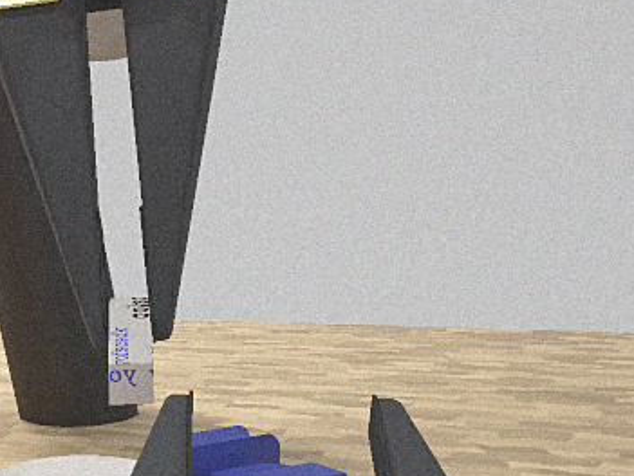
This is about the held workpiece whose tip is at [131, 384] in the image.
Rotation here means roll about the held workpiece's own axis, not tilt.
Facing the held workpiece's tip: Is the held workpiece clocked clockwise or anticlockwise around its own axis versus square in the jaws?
Clockwise
